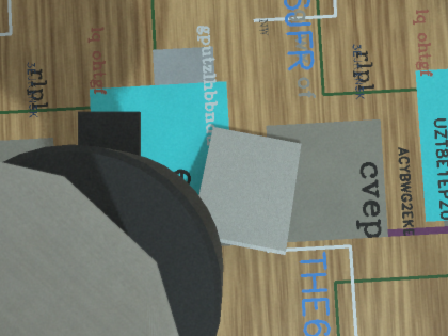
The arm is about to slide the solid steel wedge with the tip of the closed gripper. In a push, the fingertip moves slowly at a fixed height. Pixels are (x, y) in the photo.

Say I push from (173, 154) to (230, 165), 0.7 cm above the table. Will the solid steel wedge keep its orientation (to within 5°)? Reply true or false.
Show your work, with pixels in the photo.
In the photo, it goes mostly right.
The center of mass is at (244, 202).
The push's line passes above the center of mass.
Pushing right, above the center of mass, turns it clockwise.
Answer: false
